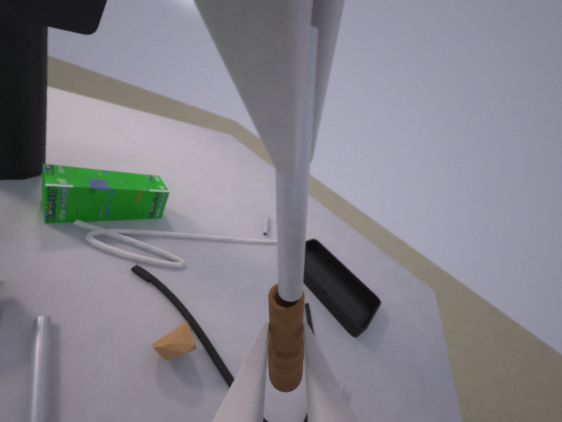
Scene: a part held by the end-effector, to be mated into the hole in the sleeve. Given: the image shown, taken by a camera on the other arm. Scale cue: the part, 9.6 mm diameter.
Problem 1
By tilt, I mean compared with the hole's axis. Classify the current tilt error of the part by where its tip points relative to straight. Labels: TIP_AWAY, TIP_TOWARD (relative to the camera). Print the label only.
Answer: TIP_AWAY
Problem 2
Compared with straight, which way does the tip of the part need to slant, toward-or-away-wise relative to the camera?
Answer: Toward the camera
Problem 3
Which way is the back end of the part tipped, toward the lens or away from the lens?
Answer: Toward the lens
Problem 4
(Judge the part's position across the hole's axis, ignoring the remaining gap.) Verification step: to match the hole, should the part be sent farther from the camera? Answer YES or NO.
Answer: YES
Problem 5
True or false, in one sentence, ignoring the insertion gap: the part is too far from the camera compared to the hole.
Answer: False, it is not too far from the camera.
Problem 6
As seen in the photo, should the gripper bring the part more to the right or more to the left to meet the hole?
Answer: It should bring it more to the left.
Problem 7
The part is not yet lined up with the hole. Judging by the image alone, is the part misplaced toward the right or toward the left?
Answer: Toward the right
